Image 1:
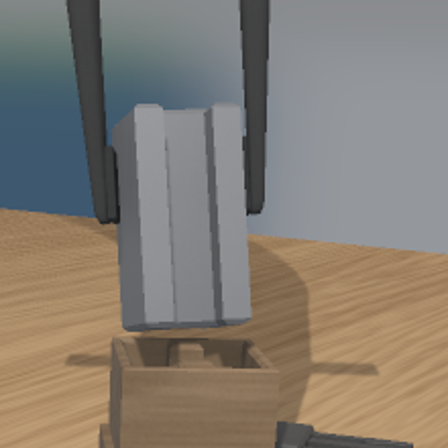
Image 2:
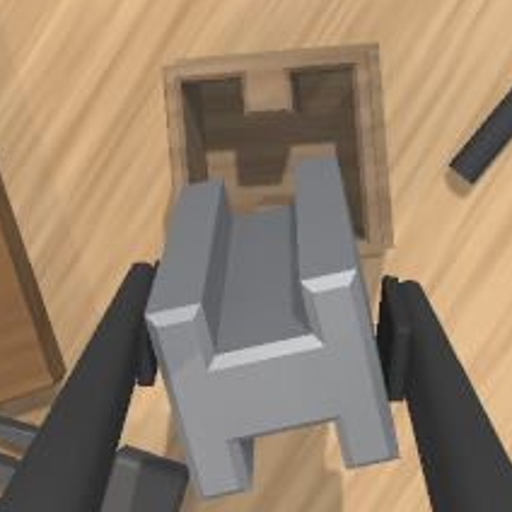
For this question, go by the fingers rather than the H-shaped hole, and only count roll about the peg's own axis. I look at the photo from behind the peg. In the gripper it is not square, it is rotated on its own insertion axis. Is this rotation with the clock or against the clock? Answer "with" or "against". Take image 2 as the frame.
against
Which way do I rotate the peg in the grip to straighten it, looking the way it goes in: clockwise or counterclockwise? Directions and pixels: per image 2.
clockwise
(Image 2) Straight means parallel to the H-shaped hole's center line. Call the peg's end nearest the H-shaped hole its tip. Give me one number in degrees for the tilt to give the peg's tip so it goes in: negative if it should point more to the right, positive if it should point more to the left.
-5°
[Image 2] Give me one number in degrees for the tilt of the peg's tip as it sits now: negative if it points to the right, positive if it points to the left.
+5°
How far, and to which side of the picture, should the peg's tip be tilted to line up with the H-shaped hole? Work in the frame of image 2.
5° to the right
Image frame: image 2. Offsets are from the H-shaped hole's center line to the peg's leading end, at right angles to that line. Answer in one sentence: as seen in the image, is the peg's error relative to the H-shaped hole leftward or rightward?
Its error is rightward.
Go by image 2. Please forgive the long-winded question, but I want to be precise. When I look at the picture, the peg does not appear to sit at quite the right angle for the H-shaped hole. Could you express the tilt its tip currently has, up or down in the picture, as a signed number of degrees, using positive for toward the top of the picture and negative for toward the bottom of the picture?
+13°
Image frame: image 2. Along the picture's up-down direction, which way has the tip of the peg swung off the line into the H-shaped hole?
Upward
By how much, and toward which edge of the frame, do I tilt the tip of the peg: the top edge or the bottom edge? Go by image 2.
13° toward the bottom edge
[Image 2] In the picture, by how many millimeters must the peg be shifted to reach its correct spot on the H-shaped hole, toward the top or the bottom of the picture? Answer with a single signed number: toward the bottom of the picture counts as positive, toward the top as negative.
-12.1 mm
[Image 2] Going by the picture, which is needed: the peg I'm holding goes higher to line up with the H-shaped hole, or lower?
higher
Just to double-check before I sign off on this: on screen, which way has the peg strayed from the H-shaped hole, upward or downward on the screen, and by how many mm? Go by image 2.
Downward, 12.1 mm
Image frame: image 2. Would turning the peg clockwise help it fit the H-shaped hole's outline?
Yes.
